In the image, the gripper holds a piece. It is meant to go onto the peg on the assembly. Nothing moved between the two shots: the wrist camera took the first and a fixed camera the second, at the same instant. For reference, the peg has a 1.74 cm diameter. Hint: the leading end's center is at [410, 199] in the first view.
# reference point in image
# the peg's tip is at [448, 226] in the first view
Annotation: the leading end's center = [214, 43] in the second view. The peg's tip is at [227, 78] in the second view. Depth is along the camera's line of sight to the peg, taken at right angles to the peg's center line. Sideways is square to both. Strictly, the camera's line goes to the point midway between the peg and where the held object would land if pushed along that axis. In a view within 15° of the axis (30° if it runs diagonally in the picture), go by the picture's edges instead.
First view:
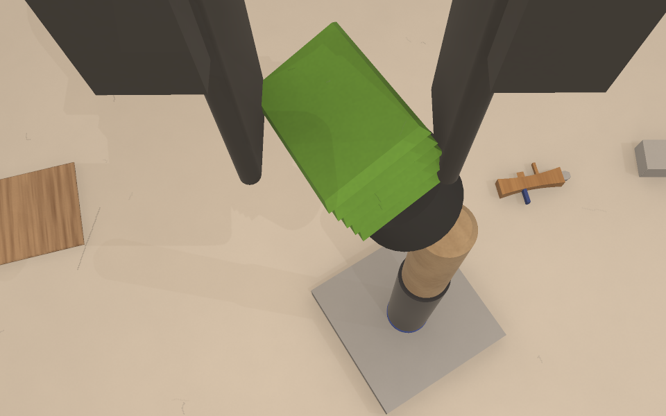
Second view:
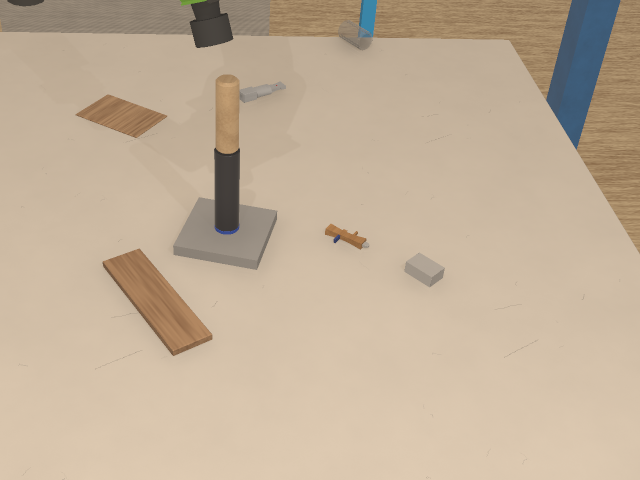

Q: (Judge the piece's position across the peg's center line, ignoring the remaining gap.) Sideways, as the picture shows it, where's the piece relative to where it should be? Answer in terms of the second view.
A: Too far left

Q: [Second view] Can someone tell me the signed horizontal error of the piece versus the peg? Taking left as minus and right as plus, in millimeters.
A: -9.0 mm

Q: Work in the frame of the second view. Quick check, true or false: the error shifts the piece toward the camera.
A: False

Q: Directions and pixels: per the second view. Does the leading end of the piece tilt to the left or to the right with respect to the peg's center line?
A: Right

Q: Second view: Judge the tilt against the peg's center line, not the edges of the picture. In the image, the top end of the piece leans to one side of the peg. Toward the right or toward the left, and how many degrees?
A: Toward the left, 14°

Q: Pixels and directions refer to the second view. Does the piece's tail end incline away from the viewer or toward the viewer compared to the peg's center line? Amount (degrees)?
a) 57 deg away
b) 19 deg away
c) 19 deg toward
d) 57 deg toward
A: b

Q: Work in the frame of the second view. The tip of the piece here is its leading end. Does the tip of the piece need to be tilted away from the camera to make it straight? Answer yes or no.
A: yes
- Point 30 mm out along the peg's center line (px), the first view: [467, 187]
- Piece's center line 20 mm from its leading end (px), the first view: [382, 168]
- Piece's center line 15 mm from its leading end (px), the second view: [209, 21]
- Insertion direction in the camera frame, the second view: [-0.06, 0.78, 0.62]
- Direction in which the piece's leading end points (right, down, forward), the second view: [0.20, 0.92, 0.35]
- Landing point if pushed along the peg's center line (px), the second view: [214, 72]
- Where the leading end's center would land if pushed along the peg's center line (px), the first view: [402, 228]

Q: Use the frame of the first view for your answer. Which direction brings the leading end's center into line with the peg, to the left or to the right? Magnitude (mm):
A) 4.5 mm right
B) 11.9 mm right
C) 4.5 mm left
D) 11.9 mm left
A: B

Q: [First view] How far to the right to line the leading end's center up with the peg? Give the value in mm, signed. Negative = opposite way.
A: 11.9
